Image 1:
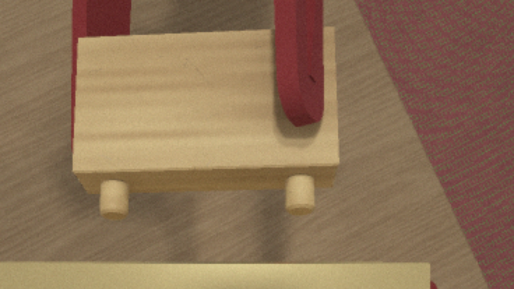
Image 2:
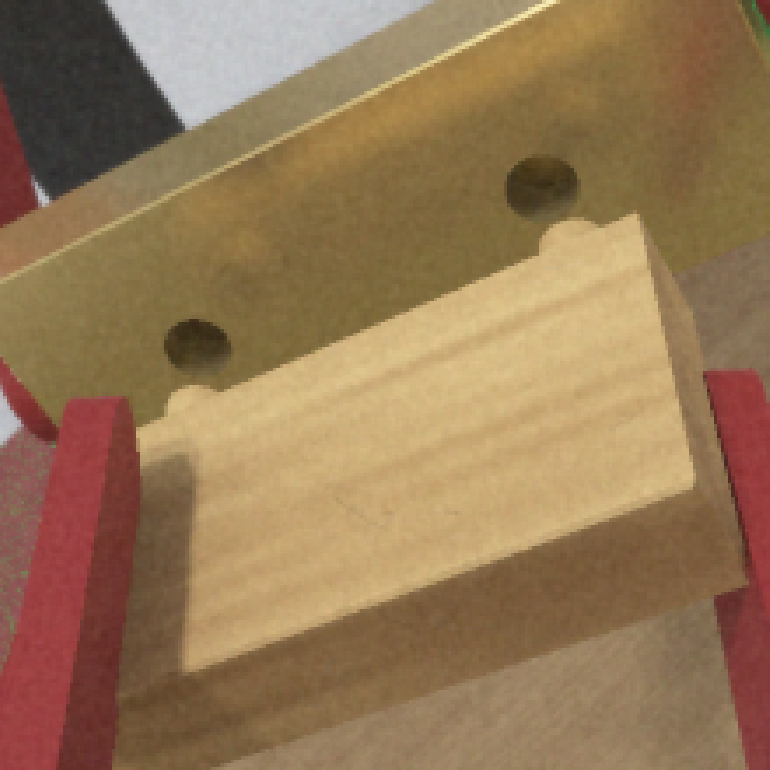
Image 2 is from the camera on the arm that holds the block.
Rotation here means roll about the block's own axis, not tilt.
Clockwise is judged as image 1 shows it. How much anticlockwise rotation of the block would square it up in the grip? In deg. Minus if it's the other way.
26

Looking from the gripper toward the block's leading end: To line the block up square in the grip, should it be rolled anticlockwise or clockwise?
Clockwise
